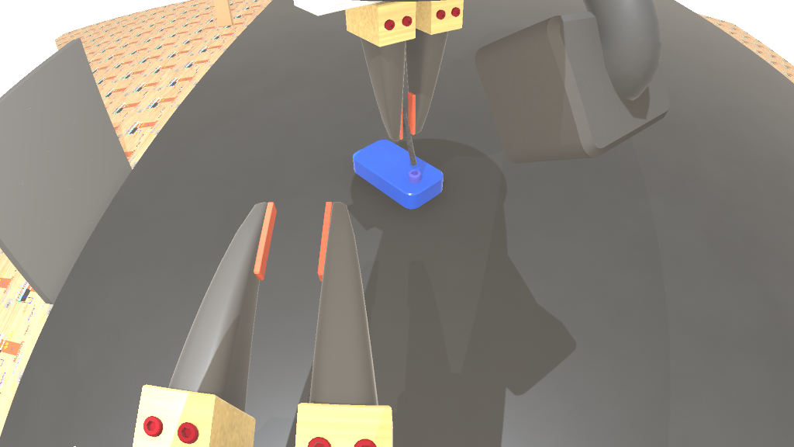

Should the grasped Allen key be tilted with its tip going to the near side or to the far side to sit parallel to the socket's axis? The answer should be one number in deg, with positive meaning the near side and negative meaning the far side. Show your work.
If it were straight, the grasped Allen key would be seen about 53° from end-on
It's seen about 44° from end-on
Its tail end leans 53 - 44 = 9° to the near side, so its tip points to the far side
So: 9

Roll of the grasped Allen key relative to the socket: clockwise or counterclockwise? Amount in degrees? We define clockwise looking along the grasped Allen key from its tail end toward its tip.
Can't tell exactly from this view: probably between 40° clockwise and 26° counterclockwise. A closer look or another angle would help.

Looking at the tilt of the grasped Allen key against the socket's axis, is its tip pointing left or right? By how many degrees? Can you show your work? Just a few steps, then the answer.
Tip at (414, 163)
30 mm back along its center line: (405, 121)
If it were straight, that would be at (414, 114)
The difference has a component of 9.3 px left
At about 2.06 px/mm, that's 9.3 / 2.06 = 4.5 mm
Its tail end leans asin(4.5 / 30) = 9° that way, so its tip points right
So: 9° right

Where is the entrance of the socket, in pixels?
(414, 172)

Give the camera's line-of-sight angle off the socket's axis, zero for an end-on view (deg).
52

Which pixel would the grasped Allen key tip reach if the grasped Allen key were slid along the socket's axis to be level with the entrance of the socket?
(413, 176)
